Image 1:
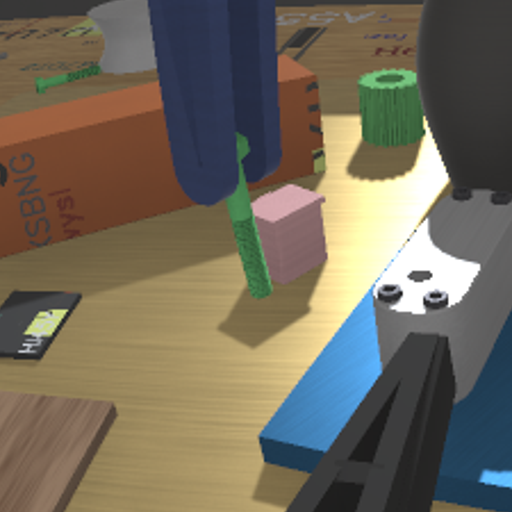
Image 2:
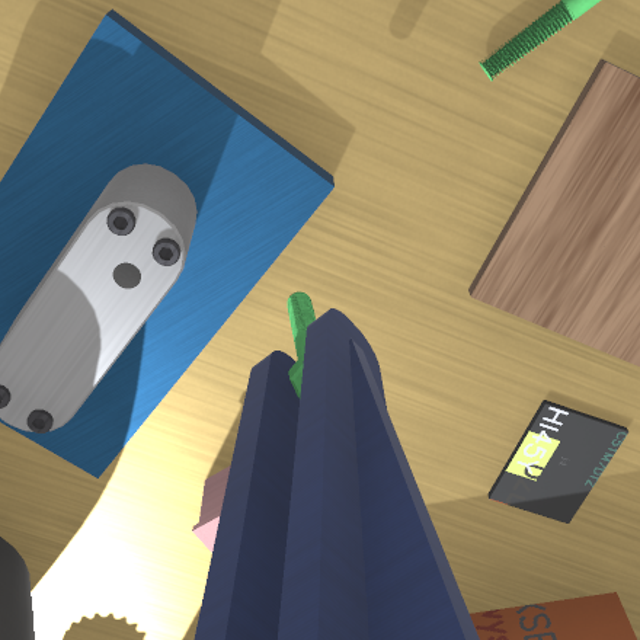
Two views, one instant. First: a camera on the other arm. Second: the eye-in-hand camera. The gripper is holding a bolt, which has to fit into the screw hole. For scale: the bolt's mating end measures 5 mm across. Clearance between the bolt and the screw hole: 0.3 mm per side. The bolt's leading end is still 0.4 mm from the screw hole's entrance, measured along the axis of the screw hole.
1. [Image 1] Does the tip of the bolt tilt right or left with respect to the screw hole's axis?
Right

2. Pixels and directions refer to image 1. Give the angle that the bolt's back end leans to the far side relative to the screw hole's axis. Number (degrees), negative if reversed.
-5

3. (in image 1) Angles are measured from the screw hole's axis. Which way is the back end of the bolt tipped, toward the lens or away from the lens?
Toward the lens

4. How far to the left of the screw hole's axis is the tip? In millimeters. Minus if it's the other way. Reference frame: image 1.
34.3
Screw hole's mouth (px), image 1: (419, 275)
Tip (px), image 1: (261, 292)
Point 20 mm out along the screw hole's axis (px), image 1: (413, 191)
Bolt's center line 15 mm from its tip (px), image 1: (246, 233)
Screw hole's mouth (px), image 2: (127, 275)
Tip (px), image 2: (299, 302)
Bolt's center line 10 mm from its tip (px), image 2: (303, 321)
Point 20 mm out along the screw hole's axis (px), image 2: (109, 320)
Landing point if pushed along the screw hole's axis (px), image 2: (299, 302)
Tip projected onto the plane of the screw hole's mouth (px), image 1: (262, 293)
